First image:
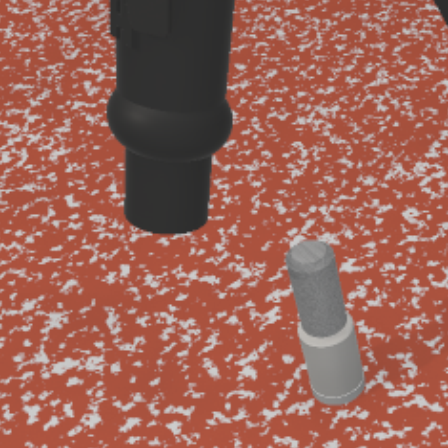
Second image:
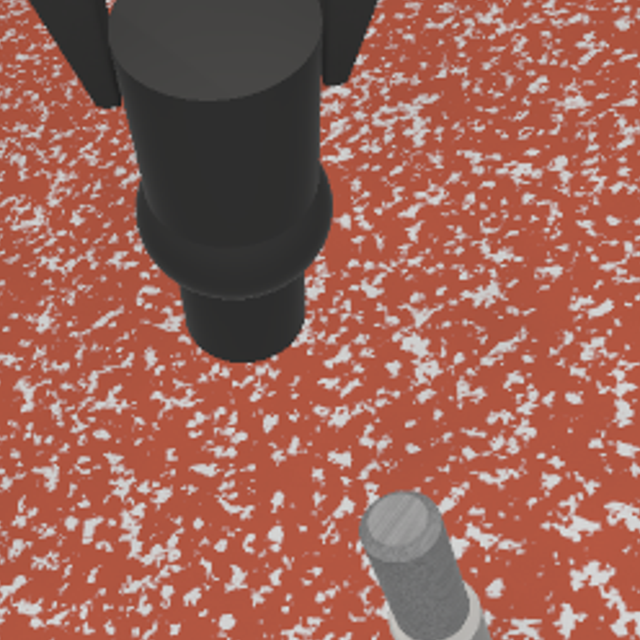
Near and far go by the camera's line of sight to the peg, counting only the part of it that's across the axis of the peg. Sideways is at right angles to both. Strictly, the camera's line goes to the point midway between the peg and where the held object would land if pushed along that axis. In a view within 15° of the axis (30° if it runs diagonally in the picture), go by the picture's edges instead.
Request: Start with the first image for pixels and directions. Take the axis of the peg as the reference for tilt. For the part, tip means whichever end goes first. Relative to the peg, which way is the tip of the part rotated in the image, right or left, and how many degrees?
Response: Left, 17.2 degrees

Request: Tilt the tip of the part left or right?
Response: Right

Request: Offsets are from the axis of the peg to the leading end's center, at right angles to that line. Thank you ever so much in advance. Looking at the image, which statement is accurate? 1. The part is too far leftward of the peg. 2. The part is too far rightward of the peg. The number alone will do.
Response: 1

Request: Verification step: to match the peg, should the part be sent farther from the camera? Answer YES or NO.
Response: YES

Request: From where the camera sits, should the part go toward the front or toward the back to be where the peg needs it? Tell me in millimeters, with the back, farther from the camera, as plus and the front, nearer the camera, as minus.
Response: +2.7 mm

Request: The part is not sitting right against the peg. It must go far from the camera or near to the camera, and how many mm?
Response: Far from the camera, by 2.7 mm.

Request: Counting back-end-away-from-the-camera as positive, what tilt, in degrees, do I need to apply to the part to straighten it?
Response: -7.4 degrees

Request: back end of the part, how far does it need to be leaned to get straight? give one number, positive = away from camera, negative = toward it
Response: -7.4°
